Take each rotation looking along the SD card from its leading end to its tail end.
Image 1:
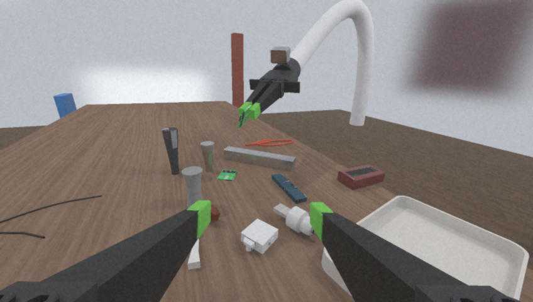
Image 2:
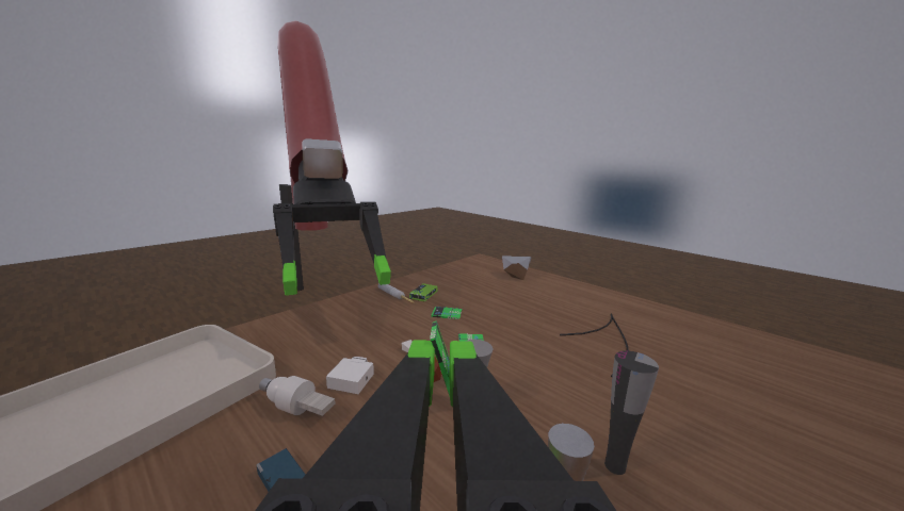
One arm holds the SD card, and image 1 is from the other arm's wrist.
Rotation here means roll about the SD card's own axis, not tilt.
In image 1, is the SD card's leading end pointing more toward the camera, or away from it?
Toward
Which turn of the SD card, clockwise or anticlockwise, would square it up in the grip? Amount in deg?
Anticlockwise, 20°
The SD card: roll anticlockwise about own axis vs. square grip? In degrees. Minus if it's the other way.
-20
